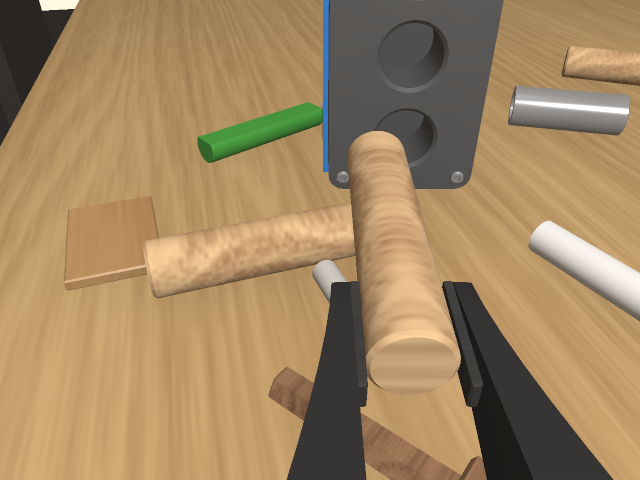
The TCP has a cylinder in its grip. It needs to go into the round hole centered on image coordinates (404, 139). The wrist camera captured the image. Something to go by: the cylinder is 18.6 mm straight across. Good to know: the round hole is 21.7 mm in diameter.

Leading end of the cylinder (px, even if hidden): [375, 155]
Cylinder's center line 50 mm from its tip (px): [391, 247]
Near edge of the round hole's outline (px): [398, 112]
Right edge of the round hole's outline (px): [433, 132]
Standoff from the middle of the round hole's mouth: 24 mm
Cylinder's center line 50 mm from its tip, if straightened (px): [391, 247]
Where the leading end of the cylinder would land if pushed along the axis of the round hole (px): [370, 125]
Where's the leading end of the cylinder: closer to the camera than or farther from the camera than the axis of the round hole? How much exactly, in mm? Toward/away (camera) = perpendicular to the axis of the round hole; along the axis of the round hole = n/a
Closer, 9 mm
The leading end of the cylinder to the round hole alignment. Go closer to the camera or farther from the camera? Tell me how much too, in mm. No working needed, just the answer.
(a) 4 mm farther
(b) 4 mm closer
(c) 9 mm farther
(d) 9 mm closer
c
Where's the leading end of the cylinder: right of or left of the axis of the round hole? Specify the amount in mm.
Left, 11 mm
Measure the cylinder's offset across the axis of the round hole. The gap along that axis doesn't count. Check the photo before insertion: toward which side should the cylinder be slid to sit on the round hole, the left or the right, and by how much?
The right, 11 mm
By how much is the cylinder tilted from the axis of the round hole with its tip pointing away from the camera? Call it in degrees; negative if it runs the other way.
0
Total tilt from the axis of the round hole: 0°
